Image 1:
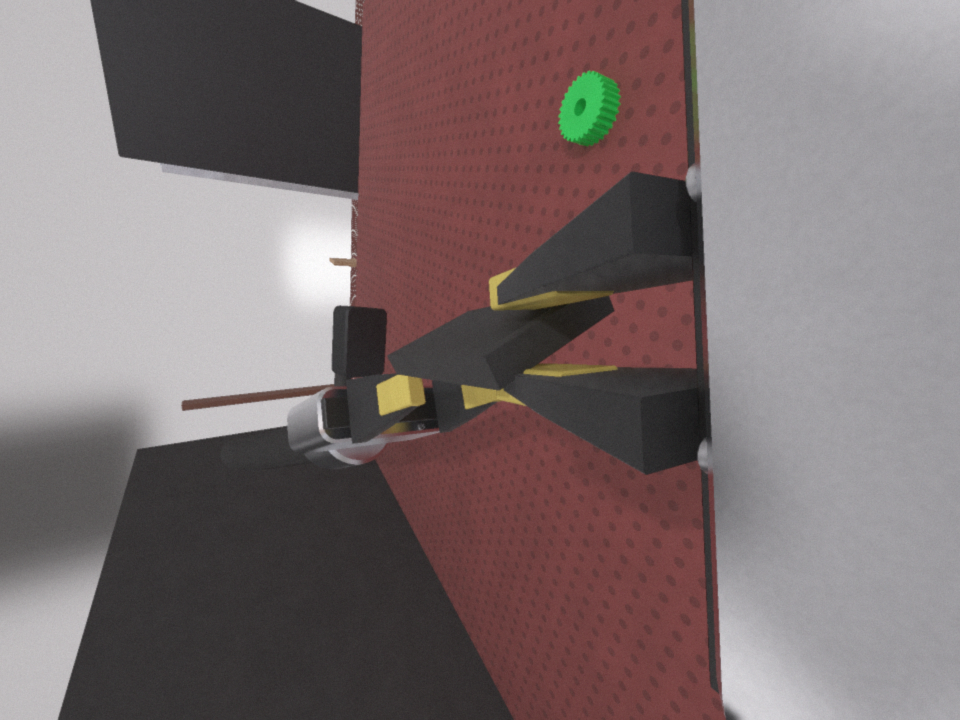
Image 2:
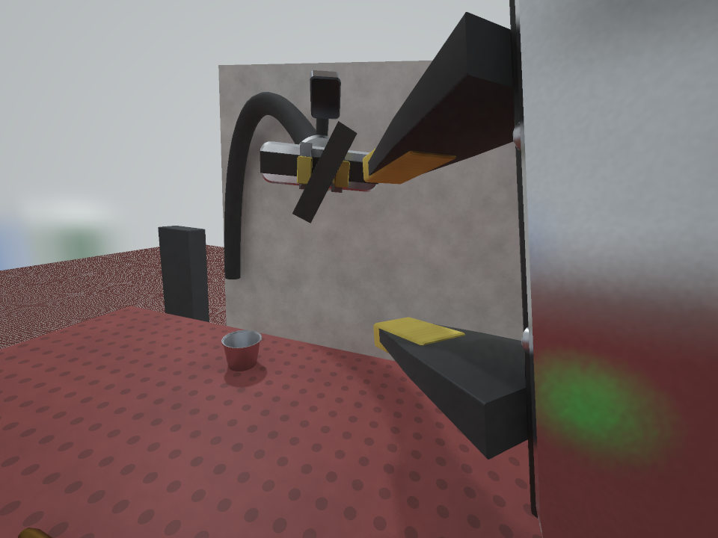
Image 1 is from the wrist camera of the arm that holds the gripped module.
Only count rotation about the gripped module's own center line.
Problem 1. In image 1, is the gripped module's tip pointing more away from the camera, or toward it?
Away

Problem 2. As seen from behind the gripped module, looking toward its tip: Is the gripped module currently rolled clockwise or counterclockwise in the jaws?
Counterclockwise

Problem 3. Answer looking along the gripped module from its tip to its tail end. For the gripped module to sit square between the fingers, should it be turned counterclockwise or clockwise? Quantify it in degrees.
Counterclockwise, 24°
